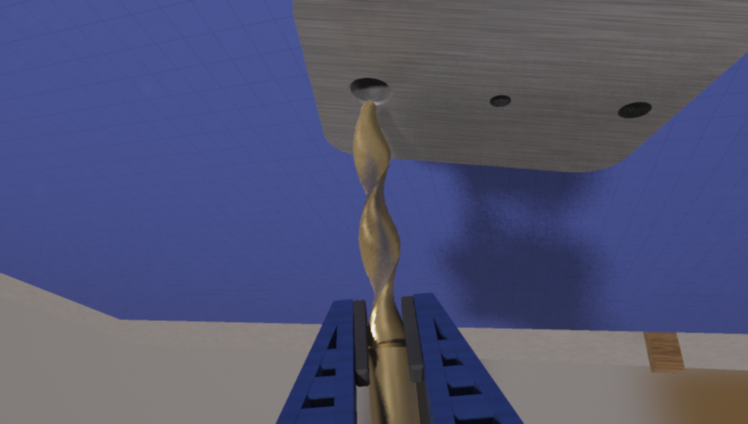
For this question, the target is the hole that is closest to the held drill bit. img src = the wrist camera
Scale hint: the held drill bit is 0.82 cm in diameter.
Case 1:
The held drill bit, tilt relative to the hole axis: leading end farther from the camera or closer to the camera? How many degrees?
Farther, 5°
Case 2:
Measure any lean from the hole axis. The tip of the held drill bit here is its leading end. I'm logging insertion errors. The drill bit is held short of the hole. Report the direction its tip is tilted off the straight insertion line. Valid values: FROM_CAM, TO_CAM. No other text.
FROM_CAM
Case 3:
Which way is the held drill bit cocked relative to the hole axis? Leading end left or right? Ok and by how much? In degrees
Left, 9°
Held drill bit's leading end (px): [368, 112]
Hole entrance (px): [370, 92]
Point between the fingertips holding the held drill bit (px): [383, 304]
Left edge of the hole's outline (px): [350, 89]
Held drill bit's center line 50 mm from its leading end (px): [387, 339]
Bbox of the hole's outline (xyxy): [350, 79, 390, 103]
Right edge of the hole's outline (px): [390, 94]
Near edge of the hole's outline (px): [371, 79]
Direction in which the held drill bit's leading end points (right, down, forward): [-0.08, -0.91, 0.41]
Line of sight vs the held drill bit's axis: 53°
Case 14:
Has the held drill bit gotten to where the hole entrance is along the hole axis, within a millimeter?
No
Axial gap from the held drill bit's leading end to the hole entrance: 5.3 mm
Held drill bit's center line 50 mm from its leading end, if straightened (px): [341, 340]
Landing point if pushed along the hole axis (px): [370, 92]
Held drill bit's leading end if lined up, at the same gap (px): [368, 112]
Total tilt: 11°
